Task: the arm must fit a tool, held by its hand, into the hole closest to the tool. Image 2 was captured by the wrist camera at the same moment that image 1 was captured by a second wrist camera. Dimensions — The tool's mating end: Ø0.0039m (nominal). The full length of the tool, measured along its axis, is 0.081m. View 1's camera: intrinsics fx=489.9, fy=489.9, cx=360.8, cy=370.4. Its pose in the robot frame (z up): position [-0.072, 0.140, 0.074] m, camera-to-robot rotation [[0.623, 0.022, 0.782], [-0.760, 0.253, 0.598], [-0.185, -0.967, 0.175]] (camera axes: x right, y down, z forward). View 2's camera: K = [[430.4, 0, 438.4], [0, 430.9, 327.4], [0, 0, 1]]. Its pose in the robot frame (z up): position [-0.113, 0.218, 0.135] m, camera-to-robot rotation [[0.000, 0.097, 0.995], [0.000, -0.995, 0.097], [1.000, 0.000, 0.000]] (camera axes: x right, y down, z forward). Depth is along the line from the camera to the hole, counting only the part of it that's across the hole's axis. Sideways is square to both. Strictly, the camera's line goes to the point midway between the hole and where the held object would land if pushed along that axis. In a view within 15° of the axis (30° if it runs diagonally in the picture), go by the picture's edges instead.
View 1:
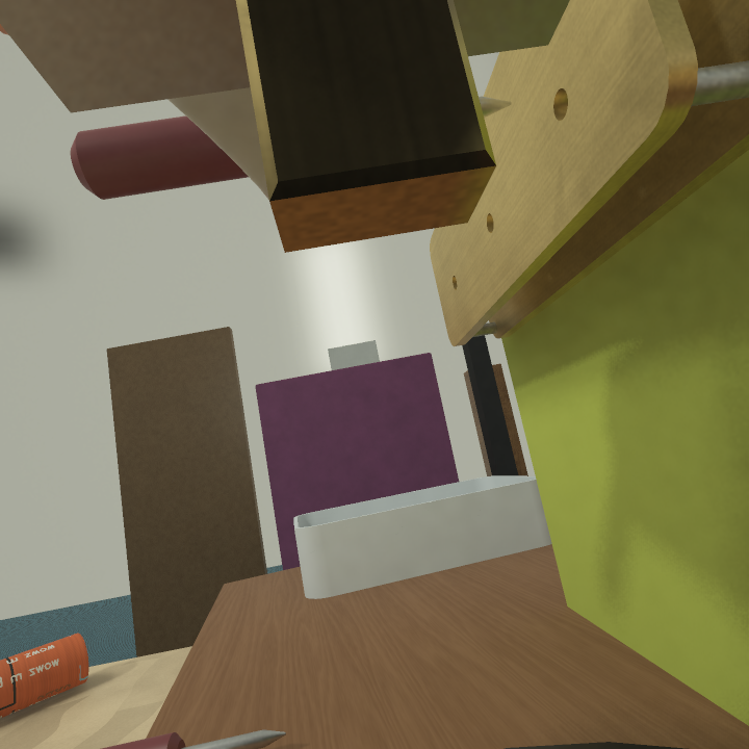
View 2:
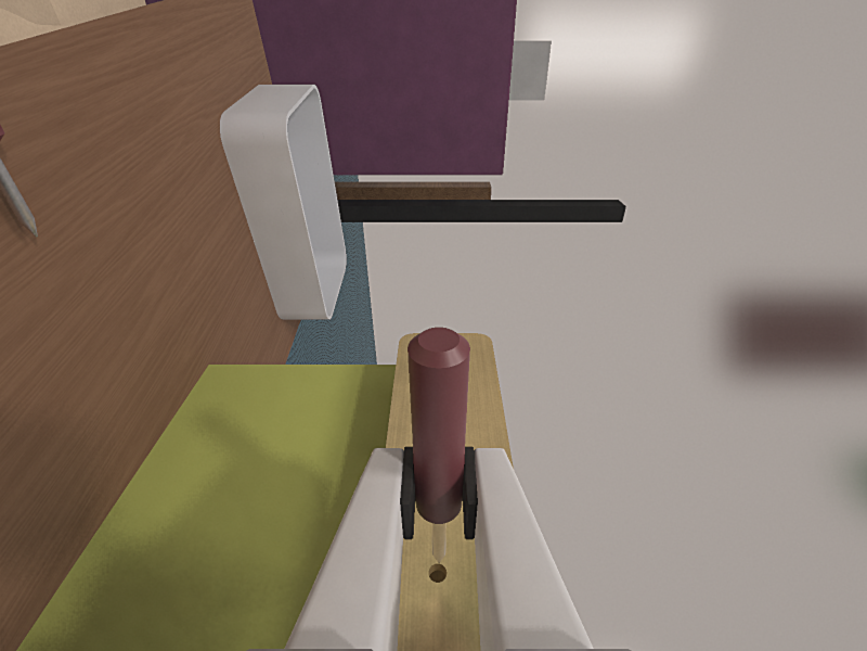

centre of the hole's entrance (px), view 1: x=560, y=104
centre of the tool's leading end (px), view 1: x=510, y=103
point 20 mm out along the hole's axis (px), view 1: x=462, y=119
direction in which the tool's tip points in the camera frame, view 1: [0.98, -0.18, 0.06]
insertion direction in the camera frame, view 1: [0.98, -0.18, 0.06]
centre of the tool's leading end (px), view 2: x=438, y=562
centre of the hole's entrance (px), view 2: x=437, y=572
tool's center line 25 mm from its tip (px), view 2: x=438, y=513
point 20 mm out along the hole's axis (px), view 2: x=437, y=538
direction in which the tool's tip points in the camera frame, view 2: [0.00, 0.82, 0.58]
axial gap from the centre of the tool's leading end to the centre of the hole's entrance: 10.8 mm
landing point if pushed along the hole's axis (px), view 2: x=438, y=580
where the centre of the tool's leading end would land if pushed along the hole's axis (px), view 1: x=564, y=95
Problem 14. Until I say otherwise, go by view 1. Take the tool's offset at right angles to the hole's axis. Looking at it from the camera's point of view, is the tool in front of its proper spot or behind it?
front
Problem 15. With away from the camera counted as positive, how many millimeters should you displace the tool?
1.5 mm
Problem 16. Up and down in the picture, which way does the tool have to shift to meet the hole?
Down
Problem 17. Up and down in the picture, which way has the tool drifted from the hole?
Up
